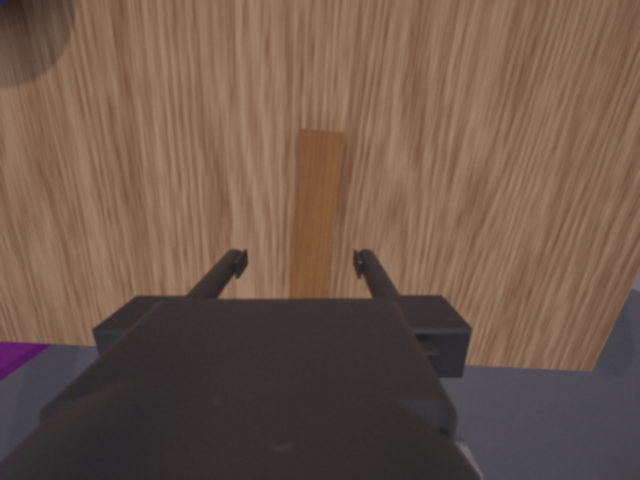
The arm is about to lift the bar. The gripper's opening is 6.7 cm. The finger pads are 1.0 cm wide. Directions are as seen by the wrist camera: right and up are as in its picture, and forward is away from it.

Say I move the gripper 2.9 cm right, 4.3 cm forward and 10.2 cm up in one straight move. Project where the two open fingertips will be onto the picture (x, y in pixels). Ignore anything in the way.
(298, 125) and (381, 126)

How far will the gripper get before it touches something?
All the way
